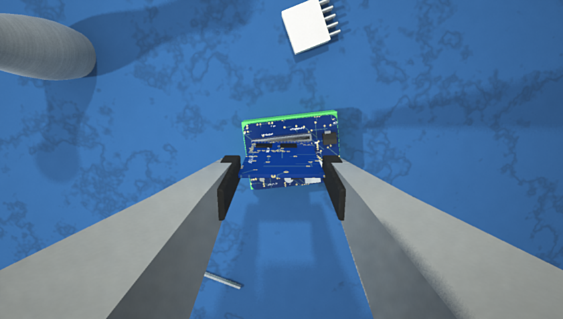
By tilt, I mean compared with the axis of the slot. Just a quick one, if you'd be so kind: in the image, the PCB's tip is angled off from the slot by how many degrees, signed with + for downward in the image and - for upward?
-3°
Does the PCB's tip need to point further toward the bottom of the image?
Yes
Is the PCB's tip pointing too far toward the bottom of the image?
No
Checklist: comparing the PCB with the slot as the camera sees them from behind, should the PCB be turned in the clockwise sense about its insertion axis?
No
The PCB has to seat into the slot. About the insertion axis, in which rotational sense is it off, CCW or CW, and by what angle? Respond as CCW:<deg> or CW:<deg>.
CW:7
